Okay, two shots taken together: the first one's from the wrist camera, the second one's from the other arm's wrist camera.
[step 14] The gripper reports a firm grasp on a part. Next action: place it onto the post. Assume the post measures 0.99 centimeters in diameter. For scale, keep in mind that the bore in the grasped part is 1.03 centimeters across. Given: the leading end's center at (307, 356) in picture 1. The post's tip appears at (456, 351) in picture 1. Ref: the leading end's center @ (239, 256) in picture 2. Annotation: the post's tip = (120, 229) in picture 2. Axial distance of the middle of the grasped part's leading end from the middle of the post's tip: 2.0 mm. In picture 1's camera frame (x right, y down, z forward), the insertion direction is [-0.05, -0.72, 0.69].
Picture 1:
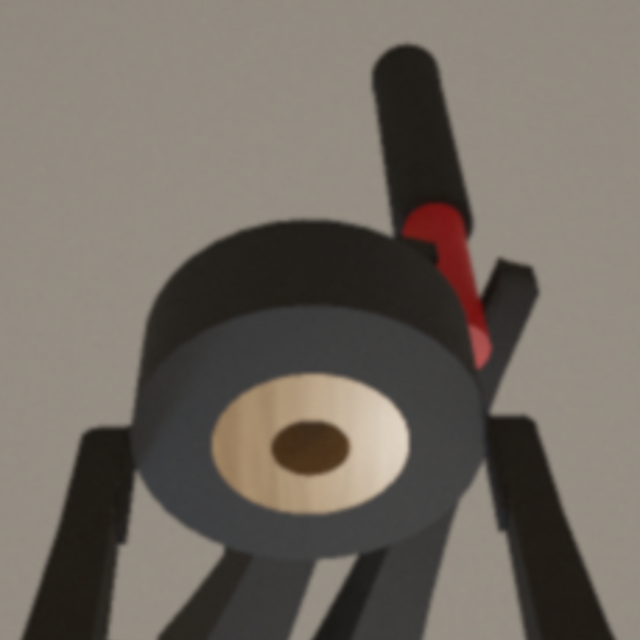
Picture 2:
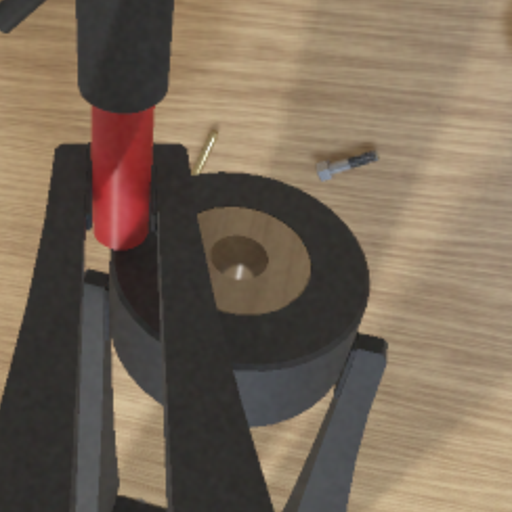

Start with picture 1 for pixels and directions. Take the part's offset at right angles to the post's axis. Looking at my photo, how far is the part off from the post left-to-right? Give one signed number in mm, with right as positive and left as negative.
-21 mm
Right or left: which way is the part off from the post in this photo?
It's off to the left.
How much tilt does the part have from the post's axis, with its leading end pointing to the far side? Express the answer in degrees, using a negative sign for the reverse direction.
0
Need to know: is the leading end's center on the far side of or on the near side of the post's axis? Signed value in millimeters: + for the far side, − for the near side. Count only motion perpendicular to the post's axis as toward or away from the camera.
-4
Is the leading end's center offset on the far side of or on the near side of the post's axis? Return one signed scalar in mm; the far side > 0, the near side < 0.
-4
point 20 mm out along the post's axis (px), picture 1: (474, 449)
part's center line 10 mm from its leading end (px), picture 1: (309, 403)
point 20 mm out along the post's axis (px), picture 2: (119, 297)
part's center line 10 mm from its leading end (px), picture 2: (232, 291)
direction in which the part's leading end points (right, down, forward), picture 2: [0.03, -0.72, -0.69]
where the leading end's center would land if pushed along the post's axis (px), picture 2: (240, 249)
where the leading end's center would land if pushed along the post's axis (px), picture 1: (307, 346)
